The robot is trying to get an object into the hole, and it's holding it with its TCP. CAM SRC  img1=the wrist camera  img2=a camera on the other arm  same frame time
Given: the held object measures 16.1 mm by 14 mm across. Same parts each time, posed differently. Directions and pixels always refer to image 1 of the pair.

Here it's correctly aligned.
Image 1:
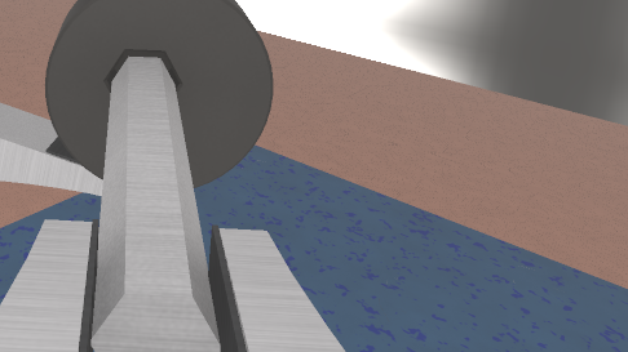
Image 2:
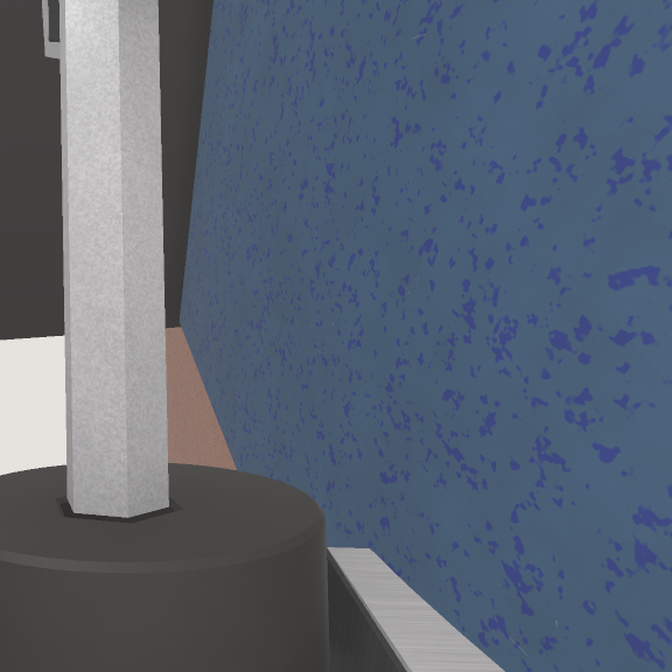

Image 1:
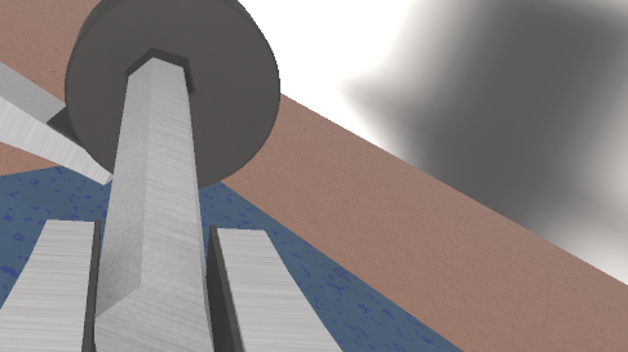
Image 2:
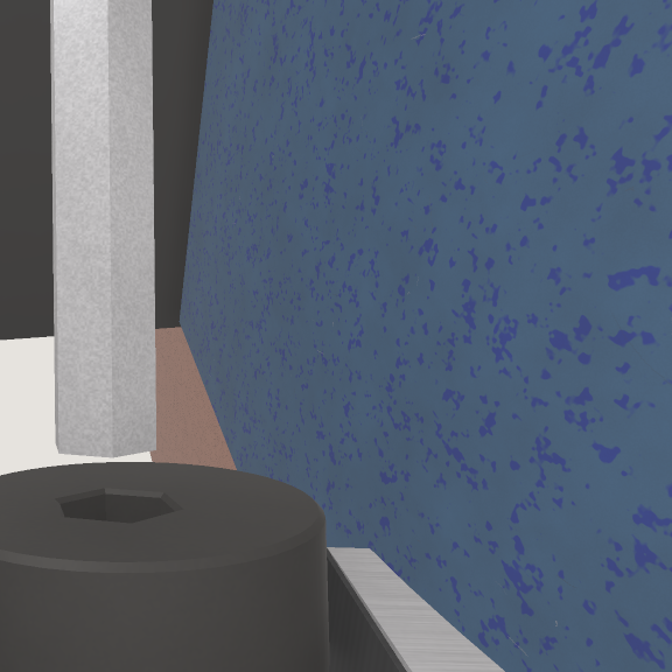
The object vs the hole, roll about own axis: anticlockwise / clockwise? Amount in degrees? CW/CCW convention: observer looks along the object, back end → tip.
2° clockwise

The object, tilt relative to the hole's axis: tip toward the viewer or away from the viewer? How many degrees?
1° away

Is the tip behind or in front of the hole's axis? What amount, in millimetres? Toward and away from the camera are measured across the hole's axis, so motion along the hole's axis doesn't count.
2.3 mm in front
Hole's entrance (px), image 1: (160, 82)
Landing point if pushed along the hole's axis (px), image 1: (157, 74)
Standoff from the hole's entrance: 8.9 mm
